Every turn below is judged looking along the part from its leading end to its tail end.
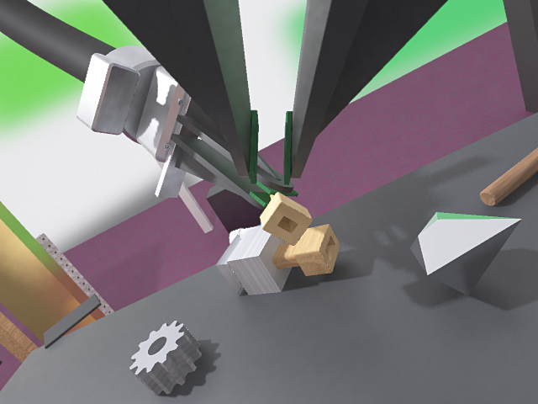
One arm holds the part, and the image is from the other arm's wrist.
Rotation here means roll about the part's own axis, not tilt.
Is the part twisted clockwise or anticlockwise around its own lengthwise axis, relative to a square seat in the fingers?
clockwise
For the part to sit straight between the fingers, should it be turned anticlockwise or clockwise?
anticlockwise
